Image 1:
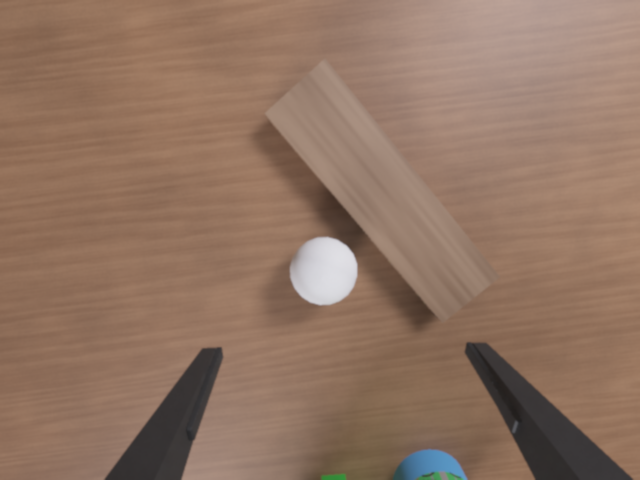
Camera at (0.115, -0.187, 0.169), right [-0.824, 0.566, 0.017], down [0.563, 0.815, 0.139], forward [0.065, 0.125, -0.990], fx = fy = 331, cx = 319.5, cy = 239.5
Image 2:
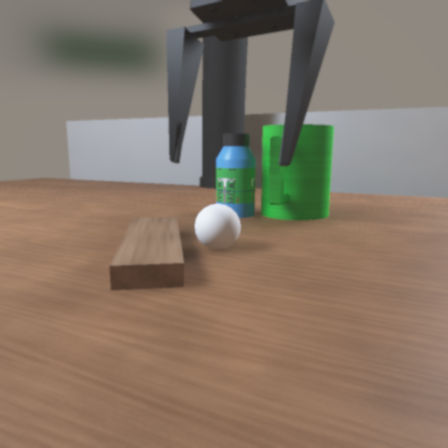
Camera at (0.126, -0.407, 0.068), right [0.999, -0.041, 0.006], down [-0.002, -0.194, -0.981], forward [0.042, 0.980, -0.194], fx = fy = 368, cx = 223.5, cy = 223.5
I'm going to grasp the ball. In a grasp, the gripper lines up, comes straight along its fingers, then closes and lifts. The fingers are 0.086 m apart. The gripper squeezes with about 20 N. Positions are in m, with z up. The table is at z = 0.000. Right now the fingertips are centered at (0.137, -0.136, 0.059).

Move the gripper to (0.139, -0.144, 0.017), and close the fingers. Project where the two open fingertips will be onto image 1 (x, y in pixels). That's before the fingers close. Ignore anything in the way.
(235, 299) and (415, 296)

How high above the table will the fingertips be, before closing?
0.017 m

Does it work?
No

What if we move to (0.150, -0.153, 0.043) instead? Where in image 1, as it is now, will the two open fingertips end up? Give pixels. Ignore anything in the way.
(182, 318) and (399, 314)

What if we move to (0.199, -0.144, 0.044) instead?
(97, 401) and (309, 396)

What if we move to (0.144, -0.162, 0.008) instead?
(208, 269) and (381, 267)

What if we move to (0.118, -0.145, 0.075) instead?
(243, 318) and (530, 313)

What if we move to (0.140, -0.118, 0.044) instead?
(254, 371) and (466, 367)

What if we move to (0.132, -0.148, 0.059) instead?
(214, 317) and (460, 313)

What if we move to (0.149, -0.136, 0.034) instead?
(217, 338) and (416, 335)

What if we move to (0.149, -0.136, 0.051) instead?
(202, 359) and (429, 355)
